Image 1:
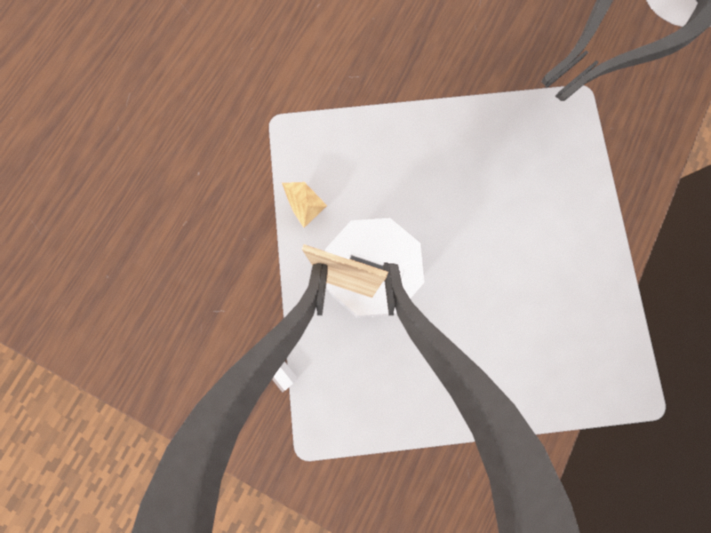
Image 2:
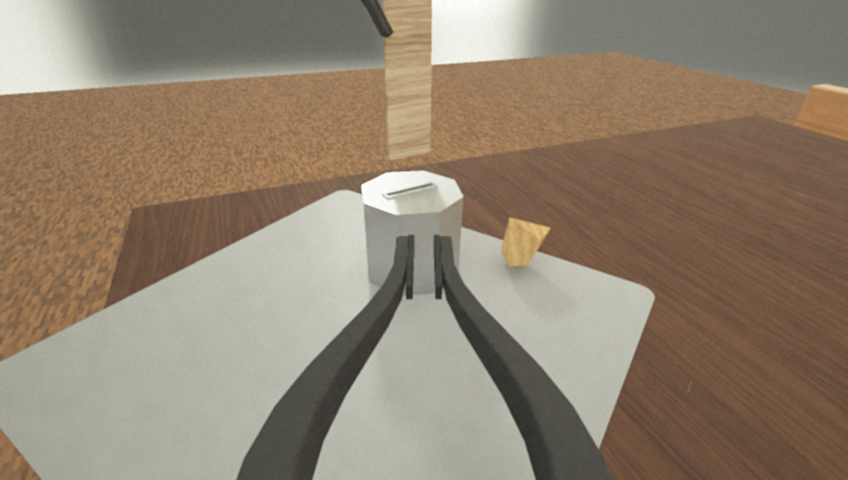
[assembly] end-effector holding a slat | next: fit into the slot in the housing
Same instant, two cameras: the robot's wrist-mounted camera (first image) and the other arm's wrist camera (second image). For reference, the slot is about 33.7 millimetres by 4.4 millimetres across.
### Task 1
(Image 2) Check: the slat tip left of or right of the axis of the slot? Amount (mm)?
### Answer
left, 0.3 mm

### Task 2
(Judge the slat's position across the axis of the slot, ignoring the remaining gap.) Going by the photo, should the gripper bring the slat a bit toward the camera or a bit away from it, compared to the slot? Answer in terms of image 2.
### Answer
A bit toward the camera, 23.4 mm.

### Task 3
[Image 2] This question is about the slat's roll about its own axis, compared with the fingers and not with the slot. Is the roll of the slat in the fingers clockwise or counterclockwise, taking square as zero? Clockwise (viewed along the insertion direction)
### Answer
clockwise

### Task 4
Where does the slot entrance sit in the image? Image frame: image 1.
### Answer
(375, 266)

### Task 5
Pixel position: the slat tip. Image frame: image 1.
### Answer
(347, 288)

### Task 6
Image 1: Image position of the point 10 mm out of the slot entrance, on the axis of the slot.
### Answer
(376, 263)

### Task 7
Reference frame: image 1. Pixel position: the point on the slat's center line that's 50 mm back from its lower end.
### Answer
(346, 277)

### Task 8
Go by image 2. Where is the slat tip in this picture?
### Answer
(409, 155)

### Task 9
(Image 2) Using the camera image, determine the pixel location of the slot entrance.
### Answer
(410, 188)

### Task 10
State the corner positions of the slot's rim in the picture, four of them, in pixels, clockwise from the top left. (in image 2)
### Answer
(385, 193), (430, 182), (434, 184), (388, 195)

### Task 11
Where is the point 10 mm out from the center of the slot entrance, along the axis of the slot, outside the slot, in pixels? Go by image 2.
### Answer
(410, 174)

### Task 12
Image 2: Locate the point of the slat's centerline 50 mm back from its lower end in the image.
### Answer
(408, 78)

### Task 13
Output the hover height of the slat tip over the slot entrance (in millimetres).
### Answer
13.4 mm

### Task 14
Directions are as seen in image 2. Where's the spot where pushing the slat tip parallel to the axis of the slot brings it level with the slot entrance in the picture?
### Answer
(409, 174)

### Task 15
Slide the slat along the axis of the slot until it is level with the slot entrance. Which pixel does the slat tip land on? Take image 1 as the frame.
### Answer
(348, 290)

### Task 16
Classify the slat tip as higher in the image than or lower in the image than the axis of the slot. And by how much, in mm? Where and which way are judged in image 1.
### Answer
lower, 15.8 mm

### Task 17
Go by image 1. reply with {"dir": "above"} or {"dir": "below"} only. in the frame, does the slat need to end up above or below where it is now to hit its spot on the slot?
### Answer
{"dir": "above"}
